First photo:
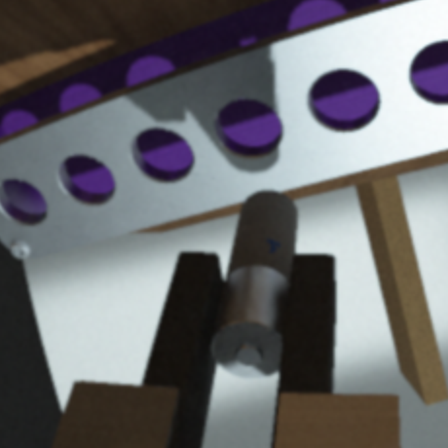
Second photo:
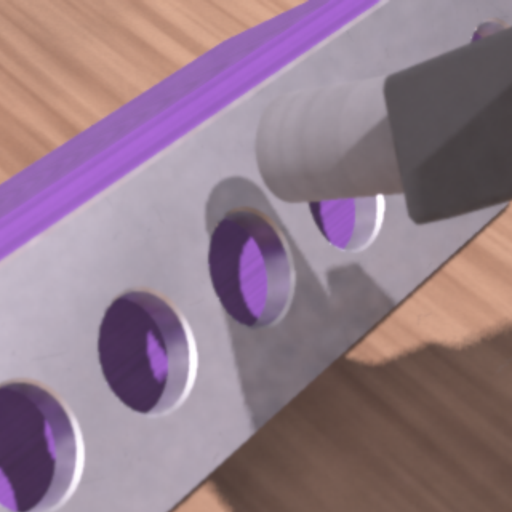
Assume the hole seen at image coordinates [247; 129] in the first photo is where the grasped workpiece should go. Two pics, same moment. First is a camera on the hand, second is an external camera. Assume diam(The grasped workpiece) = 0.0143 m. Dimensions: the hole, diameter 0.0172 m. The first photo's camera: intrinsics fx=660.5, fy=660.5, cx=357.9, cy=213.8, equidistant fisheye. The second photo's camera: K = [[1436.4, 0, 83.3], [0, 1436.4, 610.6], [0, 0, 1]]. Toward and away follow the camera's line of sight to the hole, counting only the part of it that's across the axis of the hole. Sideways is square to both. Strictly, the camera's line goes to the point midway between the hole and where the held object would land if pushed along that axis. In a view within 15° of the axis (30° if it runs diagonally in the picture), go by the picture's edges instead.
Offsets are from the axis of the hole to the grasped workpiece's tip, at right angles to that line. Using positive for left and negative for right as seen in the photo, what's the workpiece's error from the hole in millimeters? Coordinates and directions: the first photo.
-10 mm
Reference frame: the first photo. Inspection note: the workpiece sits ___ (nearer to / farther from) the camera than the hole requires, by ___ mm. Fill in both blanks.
Farther from, 11 mm
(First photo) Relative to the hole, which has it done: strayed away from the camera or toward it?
away
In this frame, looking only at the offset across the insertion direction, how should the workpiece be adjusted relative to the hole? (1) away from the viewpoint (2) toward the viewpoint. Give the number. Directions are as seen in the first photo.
2
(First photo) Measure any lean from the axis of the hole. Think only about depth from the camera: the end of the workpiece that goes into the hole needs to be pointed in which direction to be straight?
Toward the camera
